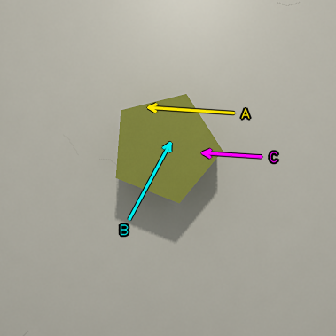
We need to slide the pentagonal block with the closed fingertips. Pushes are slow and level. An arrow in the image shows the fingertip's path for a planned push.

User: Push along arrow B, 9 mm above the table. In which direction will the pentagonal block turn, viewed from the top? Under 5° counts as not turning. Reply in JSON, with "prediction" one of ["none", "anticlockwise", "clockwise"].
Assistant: {"prediction": "none"}
